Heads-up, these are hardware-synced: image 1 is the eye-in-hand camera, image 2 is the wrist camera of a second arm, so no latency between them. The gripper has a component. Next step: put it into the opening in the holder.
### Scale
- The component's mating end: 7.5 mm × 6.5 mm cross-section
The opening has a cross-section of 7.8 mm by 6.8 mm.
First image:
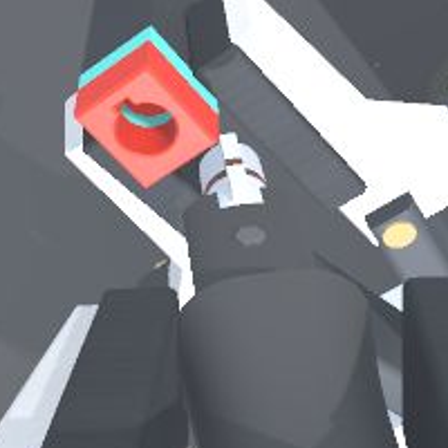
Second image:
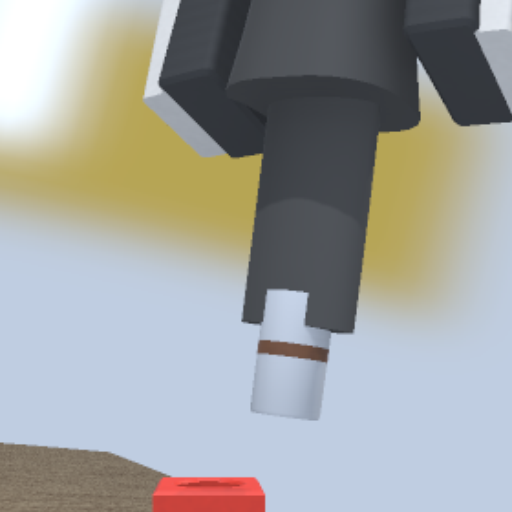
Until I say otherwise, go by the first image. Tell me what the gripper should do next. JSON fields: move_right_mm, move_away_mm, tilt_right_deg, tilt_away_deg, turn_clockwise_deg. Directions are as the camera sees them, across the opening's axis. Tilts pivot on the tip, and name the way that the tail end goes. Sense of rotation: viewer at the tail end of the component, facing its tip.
{"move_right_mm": -9.0, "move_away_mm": 0.0, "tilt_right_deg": -5, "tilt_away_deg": 4, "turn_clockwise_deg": -33}
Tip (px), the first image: [229, 167]
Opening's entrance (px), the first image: [146, 130]
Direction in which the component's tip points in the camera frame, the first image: [-0.17, -0.65, 0.75]
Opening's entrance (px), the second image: [208, 483]
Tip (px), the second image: [284, 416]
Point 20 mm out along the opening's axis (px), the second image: [208, 281]
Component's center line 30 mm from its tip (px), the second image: [323, 104]
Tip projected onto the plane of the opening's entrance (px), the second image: [283, 490]
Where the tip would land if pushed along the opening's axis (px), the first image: [228, 131]
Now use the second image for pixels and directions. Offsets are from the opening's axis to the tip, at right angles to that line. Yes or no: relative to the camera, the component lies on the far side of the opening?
No
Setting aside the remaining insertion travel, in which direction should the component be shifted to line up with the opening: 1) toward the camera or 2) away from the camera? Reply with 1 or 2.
2
